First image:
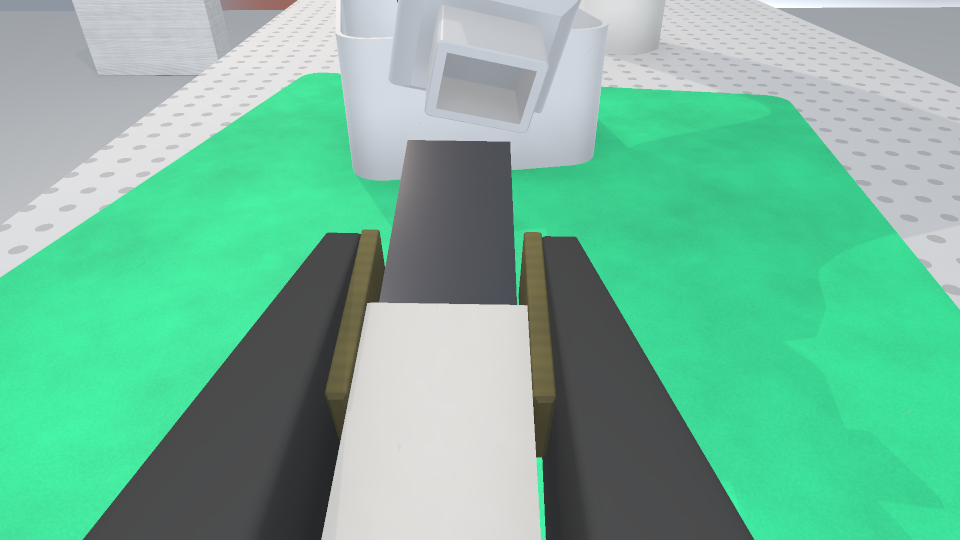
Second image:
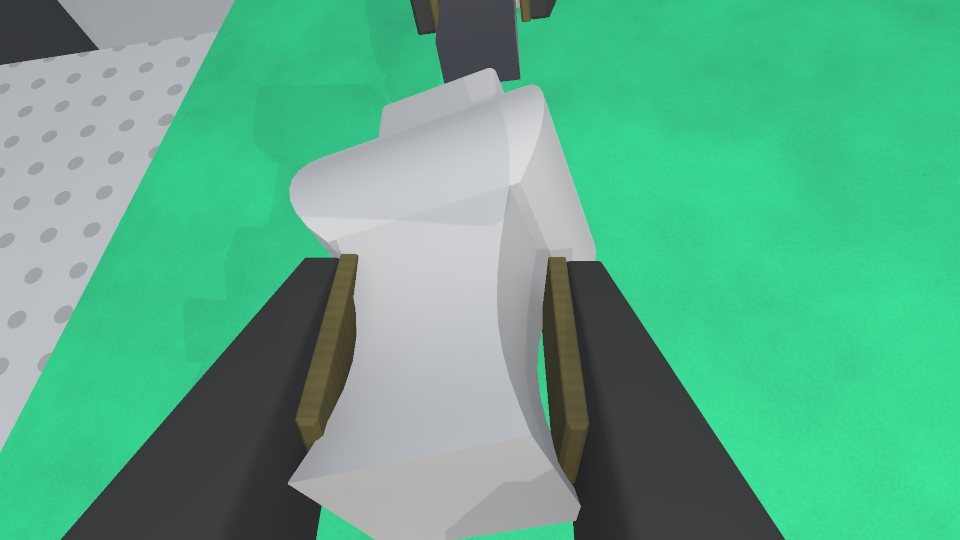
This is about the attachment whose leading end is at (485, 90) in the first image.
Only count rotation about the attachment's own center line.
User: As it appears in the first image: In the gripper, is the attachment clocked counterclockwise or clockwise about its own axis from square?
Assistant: Clockwise
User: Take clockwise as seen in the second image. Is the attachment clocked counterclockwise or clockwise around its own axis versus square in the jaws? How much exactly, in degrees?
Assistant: Counterclockwise, 21.4°
